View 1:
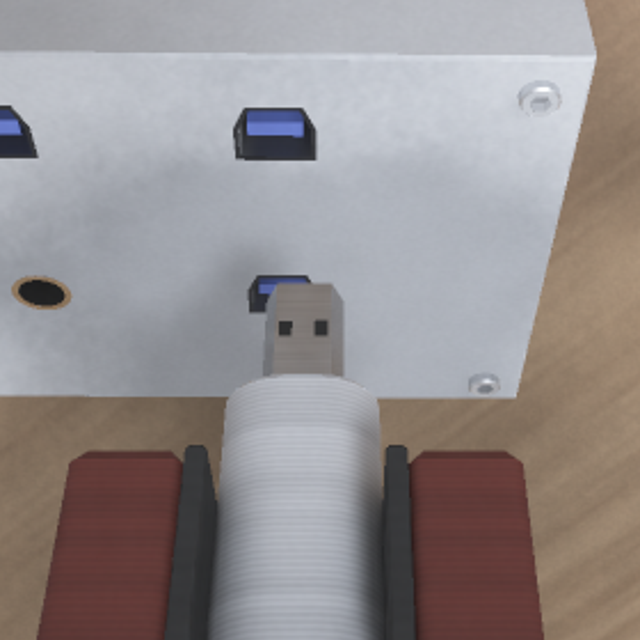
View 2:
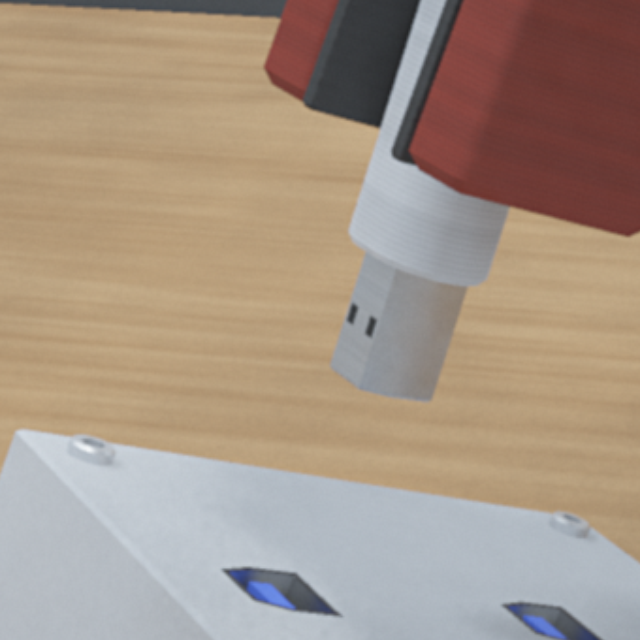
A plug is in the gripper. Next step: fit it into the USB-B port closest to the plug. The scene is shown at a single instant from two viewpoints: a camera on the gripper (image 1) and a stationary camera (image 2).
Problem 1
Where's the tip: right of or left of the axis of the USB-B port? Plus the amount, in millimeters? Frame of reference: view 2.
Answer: right, 2.0 mm
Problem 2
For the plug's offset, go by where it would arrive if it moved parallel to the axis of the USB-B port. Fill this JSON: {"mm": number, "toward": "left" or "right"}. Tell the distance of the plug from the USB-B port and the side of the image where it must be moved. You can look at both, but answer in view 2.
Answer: {"mm": 2.0, "toward": "left"}
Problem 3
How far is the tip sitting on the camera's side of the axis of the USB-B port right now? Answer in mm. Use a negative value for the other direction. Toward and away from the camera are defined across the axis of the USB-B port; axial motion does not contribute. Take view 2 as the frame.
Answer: -6.0
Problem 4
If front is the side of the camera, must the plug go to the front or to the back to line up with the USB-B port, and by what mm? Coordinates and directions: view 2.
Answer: To the front, 6.0 mm.
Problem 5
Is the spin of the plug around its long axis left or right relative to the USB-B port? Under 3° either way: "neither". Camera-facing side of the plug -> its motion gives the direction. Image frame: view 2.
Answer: neither
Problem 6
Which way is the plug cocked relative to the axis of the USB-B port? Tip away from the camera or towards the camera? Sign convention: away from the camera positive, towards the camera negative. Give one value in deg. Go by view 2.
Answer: +1
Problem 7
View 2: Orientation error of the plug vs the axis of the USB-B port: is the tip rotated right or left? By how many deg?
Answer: right, 2°
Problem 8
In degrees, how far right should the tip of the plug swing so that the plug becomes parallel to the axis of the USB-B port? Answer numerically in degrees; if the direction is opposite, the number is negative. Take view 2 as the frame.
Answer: -2
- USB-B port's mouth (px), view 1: (274, 134)
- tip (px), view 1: (305, 303)
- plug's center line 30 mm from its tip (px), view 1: (297, 594)
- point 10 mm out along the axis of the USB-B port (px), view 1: (270, 203)
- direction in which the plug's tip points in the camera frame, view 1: [0.00, -0.68, 0.74]
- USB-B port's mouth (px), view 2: (278, 589)
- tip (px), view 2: (376, 383)
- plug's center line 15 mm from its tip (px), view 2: (425, 229)
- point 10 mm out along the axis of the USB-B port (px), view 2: (315, 486)
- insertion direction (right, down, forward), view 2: [-0.35, 0.94, 0.05]
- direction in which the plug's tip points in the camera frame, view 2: [-0.31, 0.95, 0.08]
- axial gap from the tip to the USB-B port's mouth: 19.3 mm
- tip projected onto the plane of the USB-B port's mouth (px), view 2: (305, 577)
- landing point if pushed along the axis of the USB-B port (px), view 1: (309, 163)
